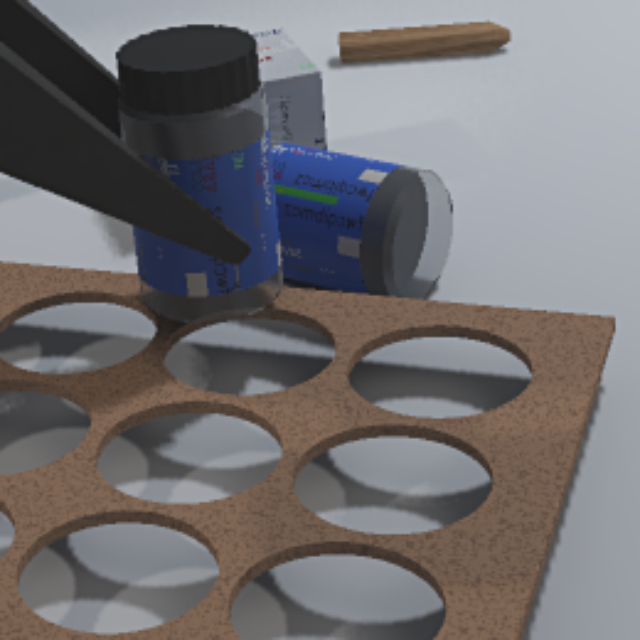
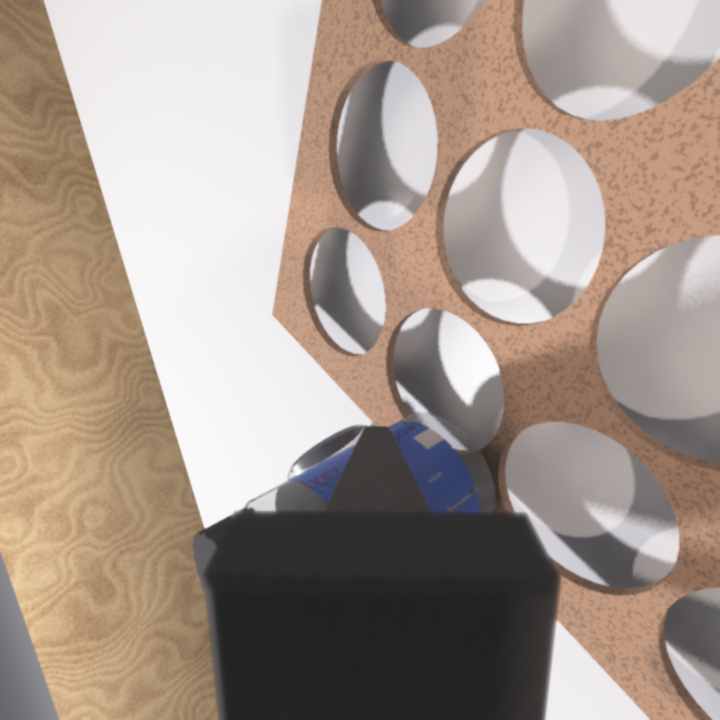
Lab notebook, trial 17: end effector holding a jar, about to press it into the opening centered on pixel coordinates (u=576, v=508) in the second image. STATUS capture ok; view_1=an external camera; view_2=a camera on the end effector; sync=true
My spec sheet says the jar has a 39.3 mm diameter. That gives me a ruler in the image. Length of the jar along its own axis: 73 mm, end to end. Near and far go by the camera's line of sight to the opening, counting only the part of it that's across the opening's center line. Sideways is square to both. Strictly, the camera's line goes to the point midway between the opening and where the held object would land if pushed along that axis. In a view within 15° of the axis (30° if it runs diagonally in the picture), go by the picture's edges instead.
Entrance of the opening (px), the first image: (74, 331)
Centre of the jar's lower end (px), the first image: (212, 294)
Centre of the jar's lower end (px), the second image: (444, 469)
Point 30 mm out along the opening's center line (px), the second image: (508, 569)
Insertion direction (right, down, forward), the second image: [0.75, -0.26, 0.61]
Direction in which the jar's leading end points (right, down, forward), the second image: [0.75, -0.30, 0.59]
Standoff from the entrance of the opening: 4 mm
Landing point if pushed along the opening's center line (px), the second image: (452, 464)
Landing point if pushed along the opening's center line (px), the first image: (213, 306)

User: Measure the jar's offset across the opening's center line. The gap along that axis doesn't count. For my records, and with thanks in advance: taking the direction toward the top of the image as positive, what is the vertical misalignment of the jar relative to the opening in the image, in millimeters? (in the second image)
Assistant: +28 mm

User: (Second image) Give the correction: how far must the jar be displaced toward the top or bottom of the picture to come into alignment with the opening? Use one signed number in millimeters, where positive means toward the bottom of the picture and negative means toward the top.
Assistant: +28 mm

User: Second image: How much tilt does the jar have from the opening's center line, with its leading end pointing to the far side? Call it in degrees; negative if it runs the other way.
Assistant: -2

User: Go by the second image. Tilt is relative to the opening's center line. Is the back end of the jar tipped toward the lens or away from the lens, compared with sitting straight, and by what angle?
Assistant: Away from the lens, 2°

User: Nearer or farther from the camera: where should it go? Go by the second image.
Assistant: nearer

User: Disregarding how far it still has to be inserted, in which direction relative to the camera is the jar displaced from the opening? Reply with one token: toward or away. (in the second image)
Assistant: away

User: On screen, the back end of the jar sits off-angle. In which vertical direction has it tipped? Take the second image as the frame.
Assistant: Down

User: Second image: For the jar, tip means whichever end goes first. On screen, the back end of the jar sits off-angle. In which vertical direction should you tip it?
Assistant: Up
